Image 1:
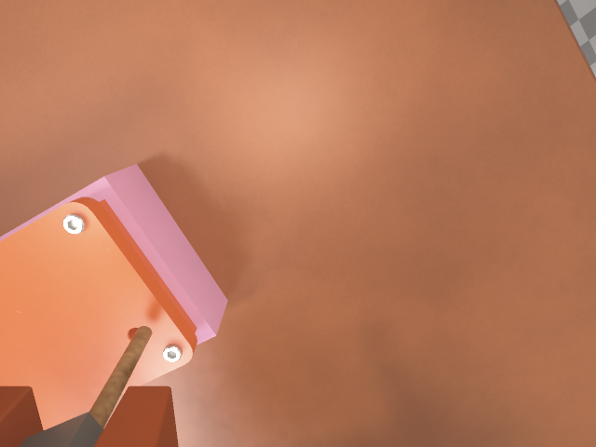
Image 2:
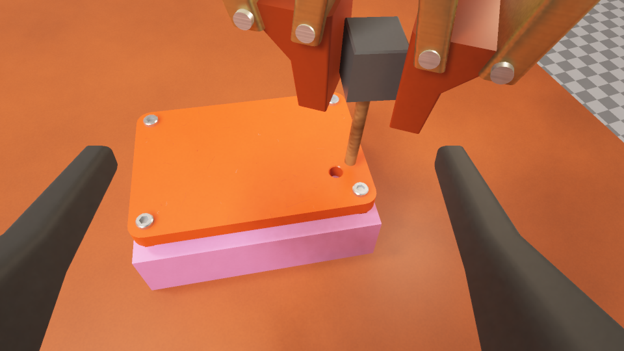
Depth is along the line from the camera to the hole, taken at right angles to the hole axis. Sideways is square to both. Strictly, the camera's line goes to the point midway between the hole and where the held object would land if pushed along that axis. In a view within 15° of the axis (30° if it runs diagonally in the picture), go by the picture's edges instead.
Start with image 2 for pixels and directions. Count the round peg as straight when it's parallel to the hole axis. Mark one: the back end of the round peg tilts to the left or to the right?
right

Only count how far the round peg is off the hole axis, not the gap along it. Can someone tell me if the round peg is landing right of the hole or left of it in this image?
It's landing right of it.

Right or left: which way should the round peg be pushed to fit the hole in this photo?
It should be pushed to the left.

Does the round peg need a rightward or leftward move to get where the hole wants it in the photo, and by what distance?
Leftward, 4.5 mm

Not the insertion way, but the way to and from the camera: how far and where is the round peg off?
2.8 mm too far from the camera

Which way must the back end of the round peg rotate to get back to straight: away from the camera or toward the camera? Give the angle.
Away from the camera, 2°
